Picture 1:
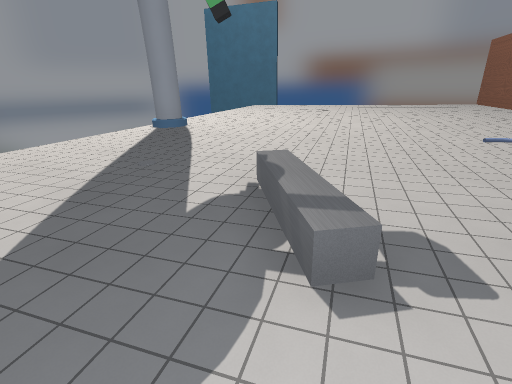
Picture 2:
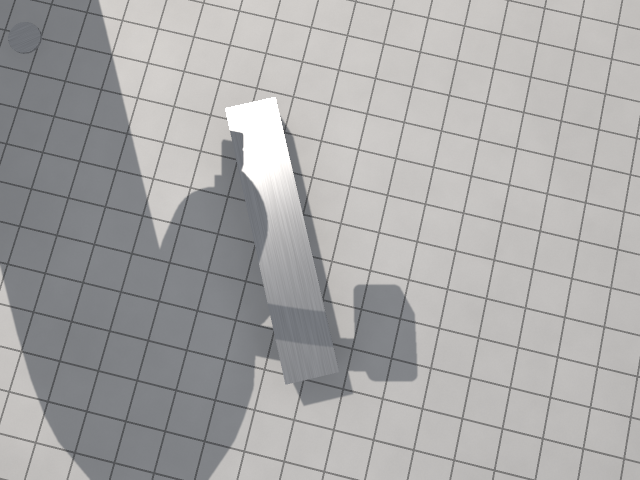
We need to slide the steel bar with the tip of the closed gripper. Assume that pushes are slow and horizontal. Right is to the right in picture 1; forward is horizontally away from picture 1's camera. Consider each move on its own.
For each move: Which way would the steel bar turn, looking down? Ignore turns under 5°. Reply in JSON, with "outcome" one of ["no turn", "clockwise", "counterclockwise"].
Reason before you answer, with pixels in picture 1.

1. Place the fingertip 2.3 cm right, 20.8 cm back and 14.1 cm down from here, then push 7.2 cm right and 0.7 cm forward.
Center of mass: [294, 193]
Path: [242, 243] to [381, 234]
Looking along the push, its line passes 7.2 cm right of the center of mass.
Pushing on the right turns it counterclockwise.
Answer: {"outcome": "counterclockwise"}

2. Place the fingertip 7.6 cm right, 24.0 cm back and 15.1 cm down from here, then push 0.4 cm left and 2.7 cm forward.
Center of mass: [294, 193]
Path: [368, 304] to [340, 264]
The line of the push goes through the center of mass.
That leaves almost no lever to turn it.
Answer: {"outcome": "no turn"}

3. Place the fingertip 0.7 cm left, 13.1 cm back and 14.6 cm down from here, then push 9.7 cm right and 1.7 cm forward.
Center of mass: [294, 193]
Path: [208, 197] to [329, 187]
Looking along the push, its line passes 1.2 cm left of the center of mass.
Pushing on the left turns it clockwise.
Answer: {"outcome": "clockwise"}

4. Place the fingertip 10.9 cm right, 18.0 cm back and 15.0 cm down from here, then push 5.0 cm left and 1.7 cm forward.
Center of mass: [294, 193]
Path: [387, 230] to [299, 219]
Looking along the push, its line passes 3.0 cm left of the center of mass.
Pushing on the left turns it clockwise.
Answer: {"outcome": "clockwise"}

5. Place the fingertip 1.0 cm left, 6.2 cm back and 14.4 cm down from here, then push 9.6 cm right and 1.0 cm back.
Center of mass: [294, 193]
Path: [215, 170] to [315, 171]
Looking along the push, its line passes 6.2 cm left of the center of mass.
Pushing on the left turns it clockwise.
Answer: {"outcome": "clockwise"}
